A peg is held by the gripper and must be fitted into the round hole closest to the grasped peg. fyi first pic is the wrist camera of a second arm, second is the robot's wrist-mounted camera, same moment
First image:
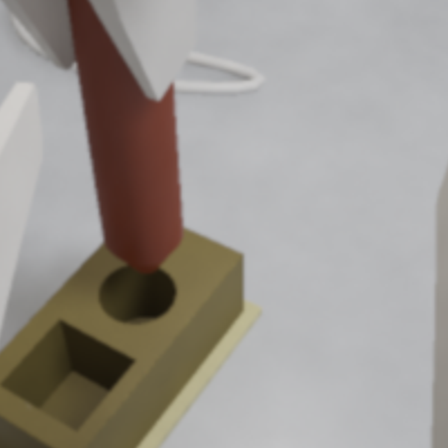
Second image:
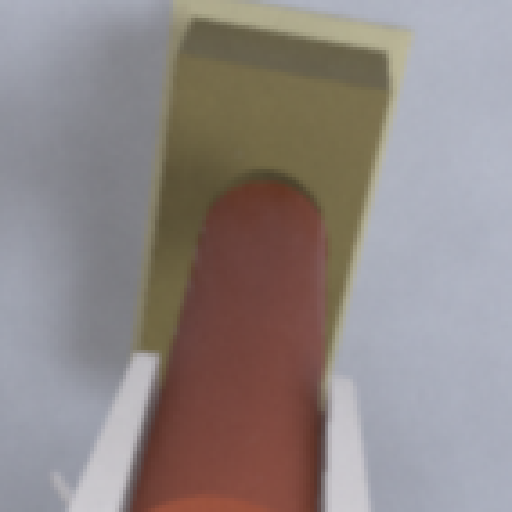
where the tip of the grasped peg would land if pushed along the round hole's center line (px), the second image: (269, 200)
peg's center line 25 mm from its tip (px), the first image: (140, 206)

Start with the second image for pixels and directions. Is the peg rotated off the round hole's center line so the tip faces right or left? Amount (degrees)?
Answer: 0 deg

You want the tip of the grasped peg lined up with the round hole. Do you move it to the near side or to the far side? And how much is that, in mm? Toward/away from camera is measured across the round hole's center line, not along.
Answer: 6 mm to the far side

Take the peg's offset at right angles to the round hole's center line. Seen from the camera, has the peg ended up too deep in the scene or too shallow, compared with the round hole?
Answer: Too shallow
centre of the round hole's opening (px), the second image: (263, 227)
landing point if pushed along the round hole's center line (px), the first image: (148, 281)
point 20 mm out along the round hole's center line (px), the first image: (131, 249)
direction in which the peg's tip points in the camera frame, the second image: [0.09, -0.58, 0.81]

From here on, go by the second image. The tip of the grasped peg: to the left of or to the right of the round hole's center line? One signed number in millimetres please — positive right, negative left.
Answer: 0
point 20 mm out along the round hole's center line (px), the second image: (257, 267)
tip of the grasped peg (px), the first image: (146, 264)
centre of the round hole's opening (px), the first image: (137, 293)
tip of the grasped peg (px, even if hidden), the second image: (267, 214)

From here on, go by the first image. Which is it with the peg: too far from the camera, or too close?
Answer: Too far from the camera, 4 mm.
